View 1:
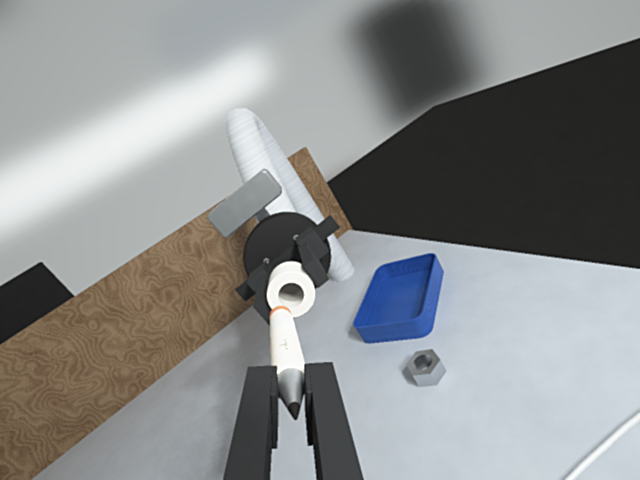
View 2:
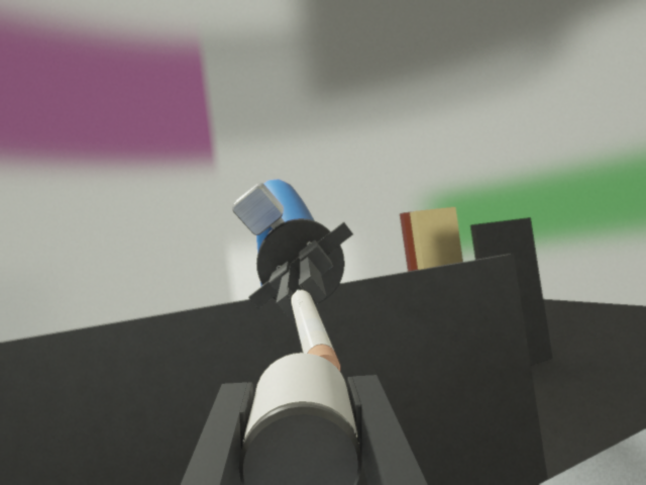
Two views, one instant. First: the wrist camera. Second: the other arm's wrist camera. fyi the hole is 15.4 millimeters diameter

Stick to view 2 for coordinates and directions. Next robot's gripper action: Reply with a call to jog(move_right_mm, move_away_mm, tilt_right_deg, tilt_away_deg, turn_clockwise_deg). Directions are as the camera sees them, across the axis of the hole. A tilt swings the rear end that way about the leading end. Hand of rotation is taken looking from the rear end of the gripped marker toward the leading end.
jog(-8.1, -1.1, 6, 3, 0)
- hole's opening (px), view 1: [291, 295]
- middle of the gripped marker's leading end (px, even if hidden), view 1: [280, 315]
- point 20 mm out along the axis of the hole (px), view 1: [291, 306]
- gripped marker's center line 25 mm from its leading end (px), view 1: [282, 329]
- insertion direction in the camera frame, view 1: [-0.11, -0.16, 0.98]
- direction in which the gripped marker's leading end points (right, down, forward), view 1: [-0.17, -0.05, 0.98]
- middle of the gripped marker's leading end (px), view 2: [324, 371]
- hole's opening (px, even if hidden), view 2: [301, 396]
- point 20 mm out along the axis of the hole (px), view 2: [302, 367]
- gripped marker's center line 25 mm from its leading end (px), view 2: [315, 341]
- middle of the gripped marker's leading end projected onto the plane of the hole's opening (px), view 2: [328, 397]
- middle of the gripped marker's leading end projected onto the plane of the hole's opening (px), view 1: [281, 304]
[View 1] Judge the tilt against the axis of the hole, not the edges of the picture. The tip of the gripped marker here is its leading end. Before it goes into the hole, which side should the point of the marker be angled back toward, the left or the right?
It should be angled back toward the right.
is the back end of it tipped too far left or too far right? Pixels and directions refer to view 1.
right
